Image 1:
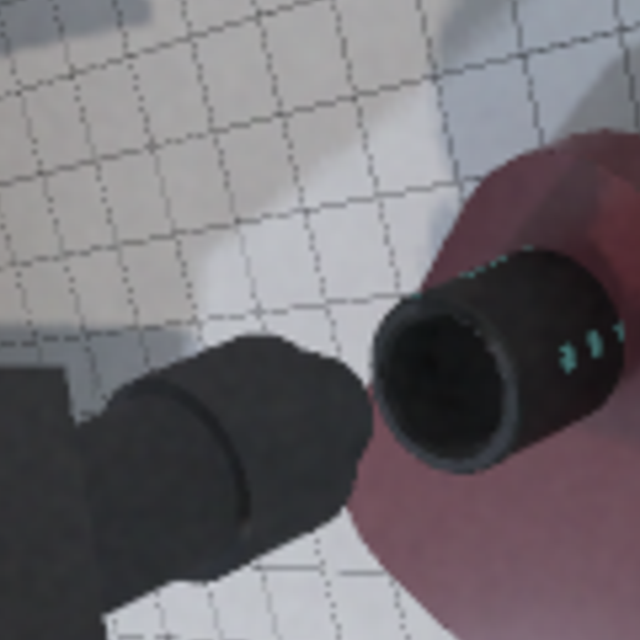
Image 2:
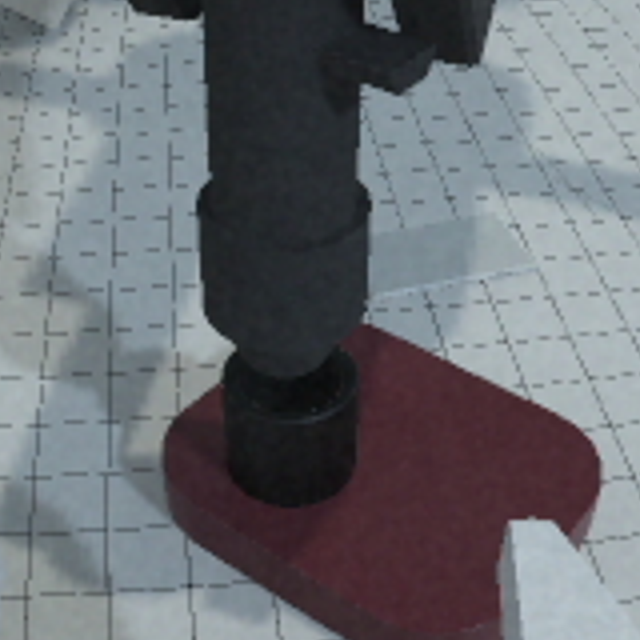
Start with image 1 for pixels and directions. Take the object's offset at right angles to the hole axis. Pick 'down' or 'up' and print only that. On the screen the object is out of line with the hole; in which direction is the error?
up
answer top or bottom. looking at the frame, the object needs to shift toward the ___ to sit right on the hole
bottom
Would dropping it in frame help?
Yes
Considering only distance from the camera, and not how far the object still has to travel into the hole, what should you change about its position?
Move it closer to the camera
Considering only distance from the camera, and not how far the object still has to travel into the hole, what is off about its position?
It is too far from the camera
